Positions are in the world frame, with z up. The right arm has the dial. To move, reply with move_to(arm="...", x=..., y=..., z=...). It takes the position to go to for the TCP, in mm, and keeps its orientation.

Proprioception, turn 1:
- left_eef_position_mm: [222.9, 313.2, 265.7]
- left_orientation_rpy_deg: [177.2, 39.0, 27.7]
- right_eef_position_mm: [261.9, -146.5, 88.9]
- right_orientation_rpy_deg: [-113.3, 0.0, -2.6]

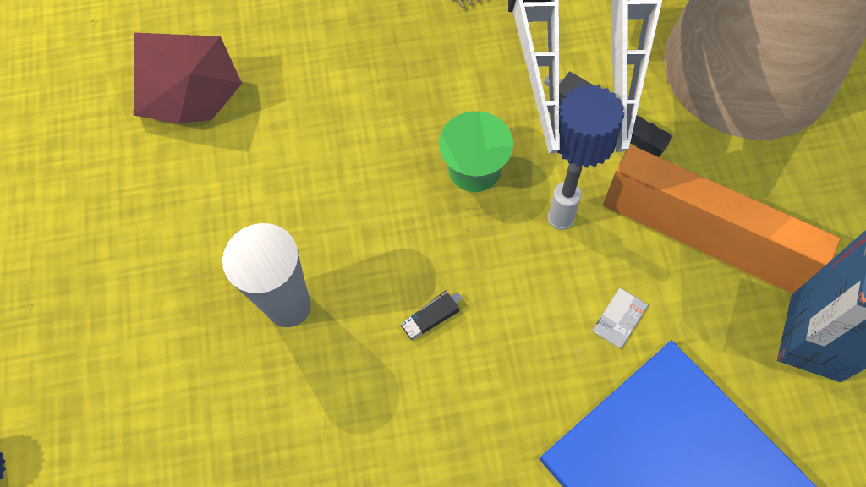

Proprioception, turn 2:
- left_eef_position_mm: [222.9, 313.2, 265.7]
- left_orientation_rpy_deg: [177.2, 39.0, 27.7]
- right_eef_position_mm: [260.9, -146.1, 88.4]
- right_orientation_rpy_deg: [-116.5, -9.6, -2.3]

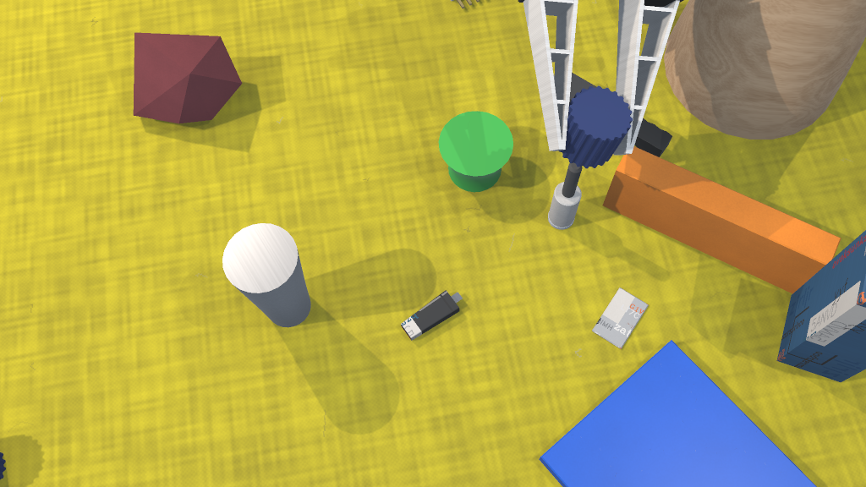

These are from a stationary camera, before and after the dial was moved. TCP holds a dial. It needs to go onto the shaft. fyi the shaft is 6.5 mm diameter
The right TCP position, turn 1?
[261.9, -146.5, 88.9]
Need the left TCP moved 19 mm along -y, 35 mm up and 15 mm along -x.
move_to(arm="left", x=207.9, y=294.2, z=300.7)
